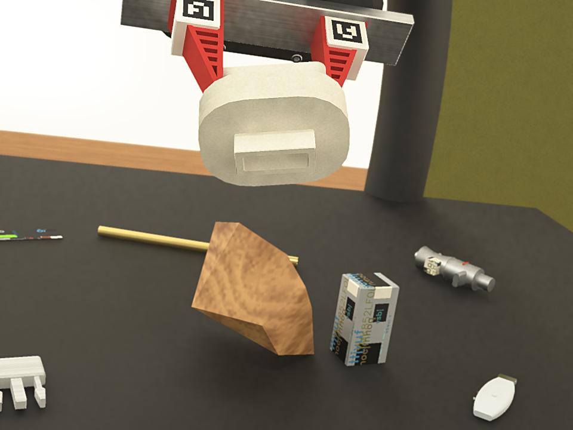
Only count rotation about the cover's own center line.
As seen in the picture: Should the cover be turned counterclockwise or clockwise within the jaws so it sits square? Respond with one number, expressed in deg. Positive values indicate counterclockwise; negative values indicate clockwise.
-15
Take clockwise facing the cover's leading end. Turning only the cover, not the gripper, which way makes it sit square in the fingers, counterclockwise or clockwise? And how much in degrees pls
clockwise, 15°
